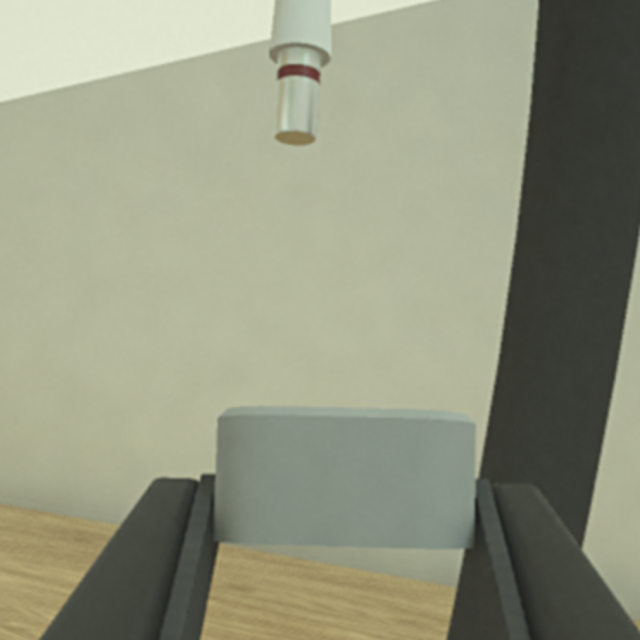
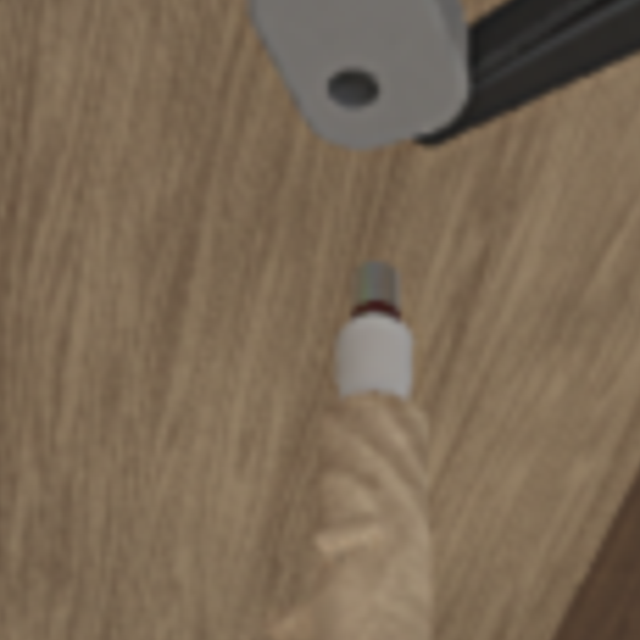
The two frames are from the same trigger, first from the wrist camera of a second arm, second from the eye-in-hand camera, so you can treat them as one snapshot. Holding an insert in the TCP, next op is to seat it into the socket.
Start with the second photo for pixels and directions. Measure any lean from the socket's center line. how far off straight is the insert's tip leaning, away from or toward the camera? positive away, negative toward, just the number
+2°
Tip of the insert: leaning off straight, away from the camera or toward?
Away
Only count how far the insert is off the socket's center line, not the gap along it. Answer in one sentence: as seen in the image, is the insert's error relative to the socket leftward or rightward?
Its error is rightward.
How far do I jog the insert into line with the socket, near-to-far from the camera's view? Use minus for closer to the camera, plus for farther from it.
-1 mm
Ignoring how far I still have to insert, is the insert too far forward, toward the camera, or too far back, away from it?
It's too far back.
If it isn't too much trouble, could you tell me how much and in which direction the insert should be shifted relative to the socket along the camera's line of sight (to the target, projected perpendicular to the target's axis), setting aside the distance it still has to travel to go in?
1 mm toward the camera
